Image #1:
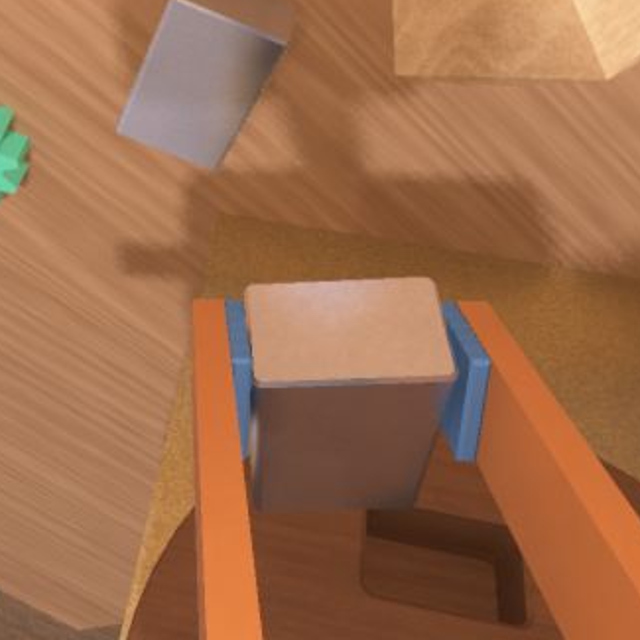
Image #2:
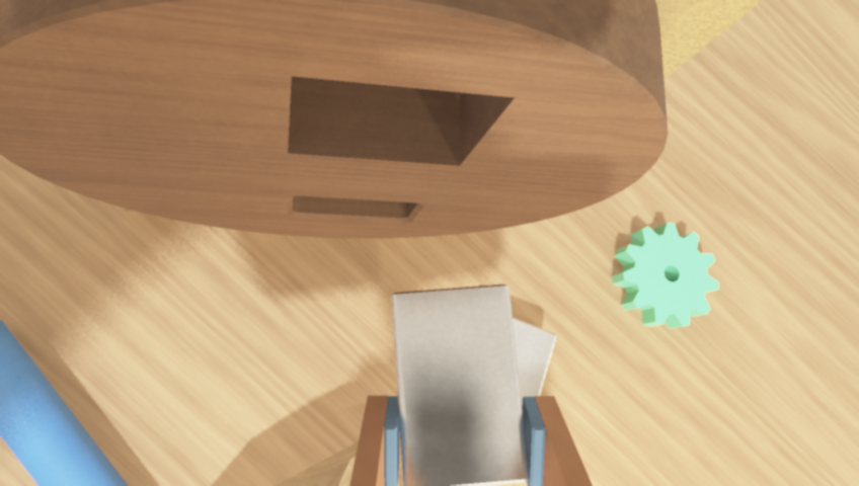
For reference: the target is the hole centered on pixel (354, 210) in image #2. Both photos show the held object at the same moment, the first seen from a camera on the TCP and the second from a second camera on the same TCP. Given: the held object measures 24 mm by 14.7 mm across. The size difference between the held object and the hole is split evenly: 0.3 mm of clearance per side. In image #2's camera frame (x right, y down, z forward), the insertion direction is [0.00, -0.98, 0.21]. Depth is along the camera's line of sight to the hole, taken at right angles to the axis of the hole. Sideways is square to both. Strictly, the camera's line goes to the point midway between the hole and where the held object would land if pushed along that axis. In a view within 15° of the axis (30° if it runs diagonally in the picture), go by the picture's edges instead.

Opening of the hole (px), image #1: (444, 556)
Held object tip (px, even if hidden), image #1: (328, 463)
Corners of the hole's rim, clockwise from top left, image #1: (368, 494), (521, 526), (529, 626), (364, 589)
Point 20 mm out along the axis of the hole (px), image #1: (477, 502)
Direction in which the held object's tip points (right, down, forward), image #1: [0.09, 0.69, 0.72]
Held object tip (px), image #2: (448, 293)
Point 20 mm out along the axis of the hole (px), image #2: (351, 308)
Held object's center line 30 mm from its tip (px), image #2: (461, 441)
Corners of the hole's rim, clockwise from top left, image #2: (293, 196), (420, 204), (406, 222), (291, 216)
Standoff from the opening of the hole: 15.9 mm
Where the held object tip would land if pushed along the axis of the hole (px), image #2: (448, 220)
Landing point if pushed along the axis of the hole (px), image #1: (316, 507)

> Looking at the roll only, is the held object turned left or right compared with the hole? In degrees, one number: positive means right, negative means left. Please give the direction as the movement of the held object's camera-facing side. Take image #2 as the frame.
-12

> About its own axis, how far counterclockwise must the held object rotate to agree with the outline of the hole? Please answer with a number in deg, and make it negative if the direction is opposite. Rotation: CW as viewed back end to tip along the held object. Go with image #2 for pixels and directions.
-12

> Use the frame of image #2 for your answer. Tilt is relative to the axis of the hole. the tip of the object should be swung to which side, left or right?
right

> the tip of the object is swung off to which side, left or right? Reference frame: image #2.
left

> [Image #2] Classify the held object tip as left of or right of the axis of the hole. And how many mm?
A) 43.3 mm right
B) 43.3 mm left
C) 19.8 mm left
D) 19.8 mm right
D

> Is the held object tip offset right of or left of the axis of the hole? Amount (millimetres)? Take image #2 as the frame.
Right, 19.8 mm

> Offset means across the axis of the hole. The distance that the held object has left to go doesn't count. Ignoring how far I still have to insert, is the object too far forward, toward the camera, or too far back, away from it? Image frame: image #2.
It's too far back.

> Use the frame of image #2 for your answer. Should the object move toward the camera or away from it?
toward

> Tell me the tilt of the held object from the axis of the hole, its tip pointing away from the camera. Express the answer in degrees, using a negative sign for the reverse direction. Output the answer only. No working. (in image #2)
2

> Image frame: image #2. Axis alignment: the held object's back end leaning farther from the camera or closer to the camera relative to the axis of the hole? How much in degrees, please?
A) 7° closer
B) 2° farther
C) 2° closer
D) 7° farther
C
